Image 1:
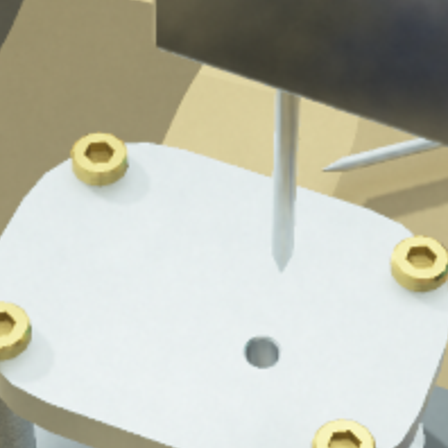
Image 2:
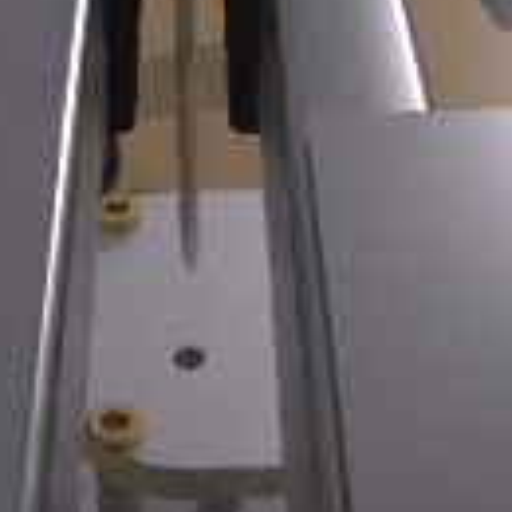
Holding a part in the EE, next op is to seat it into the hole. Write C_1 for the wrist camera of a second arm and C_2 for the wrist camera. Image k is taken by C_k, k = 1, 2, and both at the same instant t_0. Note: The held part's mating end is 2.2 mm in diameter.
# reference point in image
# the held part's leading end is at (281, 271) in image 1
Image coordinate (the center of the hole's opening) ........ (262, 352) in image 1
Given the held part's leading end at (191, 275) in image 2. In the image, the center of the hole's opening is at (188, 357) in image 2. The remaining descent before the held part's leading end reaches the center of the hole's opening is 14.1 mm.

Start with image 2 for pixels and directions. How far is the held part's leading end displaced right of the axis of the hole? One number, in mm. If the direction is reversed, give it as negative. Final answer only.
0

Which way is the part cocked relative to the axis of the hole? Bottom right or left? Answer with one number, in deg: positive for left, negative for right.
-1.1

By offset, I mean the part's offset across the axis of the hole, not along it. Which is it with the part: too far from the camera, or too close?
Too close to the camera, 1 mm.

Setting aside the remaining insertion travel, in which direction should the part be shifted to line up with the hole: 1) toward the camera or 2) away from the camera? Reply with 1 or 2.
2

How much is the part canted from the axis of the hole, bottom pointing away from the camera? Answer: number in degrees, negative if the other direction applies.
-1.5
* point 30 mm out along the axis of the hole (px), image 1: (278, 163)
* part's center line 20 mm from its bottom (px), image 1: (286, 136)
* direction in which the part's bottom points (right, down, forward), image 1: [-0.02, 0.62, 0.79]
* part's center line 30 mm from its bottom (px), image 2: (186, 45)
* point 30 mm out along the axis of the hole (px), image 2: (189, 156)
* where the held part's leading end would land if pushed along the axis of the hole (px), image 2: (190, 364)
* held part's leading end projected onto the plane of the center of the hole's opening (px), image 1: (274, 354)

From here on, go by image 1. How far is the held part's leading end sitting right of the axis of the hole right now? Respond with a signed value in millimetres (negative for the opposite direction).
1
